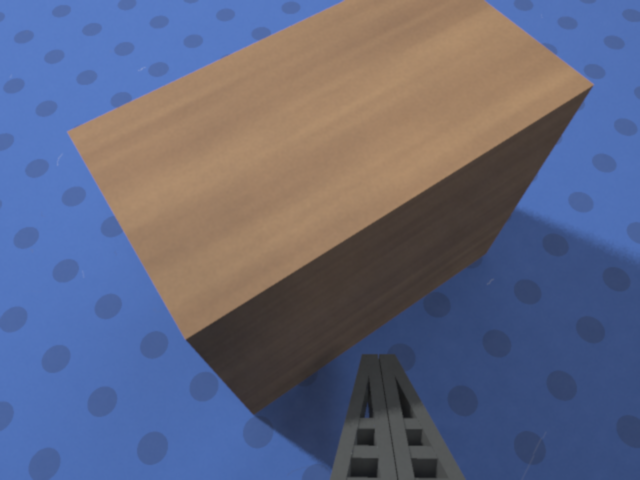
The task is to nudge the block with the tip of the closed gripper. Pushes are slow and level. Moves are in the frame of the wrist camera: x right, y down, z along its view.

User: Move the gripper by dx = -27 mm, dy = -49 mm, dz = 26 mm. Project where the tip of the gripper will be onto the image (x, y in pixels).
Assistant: [262, 150]

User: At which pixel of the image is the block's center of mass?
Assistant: [333, 209]

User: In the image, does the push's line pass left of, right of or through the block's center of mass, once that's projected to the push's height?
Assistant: Left of it

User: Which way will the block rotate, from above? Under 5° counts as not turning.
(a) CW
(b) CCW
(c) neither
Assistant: a
